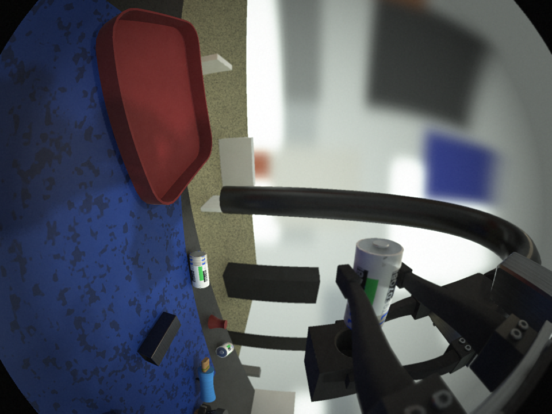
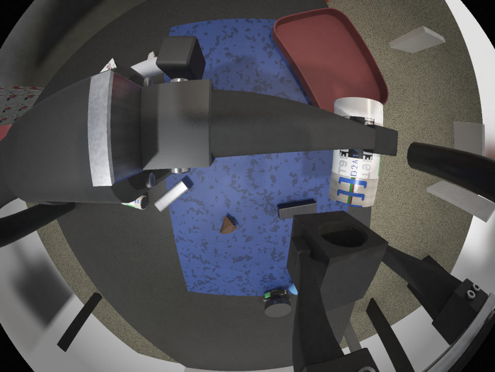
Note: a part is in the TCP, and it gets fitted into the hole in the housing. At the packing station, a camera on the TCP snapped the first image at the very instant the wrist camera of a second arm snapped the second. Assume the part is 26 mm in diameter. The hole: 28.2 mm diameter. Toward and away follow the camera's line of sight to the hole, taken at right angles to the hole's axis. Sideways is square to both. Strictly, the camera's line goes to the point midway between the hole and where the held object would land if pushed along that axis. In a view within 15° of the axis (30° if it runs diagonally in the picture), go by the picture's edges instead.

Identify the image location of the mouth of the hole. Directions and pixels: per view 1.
x=356, y=341
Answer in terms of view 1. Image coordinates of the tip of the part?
x=363, y=319
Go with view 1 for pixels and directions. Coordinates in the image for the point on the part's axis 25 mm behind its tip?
x=372, y=286
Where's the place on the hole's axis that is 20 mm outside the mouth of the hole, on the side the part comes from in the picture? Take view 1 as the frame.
x=363, y=320
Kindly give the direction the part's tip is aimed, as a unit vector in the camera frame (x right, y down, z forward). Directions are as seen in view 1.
[0.01, 0.98, 0.18]
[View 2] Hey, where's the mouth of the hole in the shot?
x=343, y=232
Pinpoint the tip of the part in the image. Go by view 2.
x=351, y=198
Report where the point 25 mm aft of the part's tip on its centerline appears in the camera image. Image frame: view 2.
x=357, y=151
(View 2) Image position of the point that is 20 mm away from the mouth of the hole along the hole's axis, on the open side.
x=350, y=199
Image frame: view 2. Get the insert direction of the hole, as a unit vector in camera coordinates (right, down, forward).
[-0.01, 0.97, 0.26]
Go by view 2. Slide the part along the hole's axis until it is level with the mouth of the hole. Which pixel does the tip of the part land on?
x=343, y=232
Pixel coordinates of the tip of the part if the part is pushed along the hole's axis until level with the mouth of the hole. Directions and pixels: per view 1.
x=357, y=340
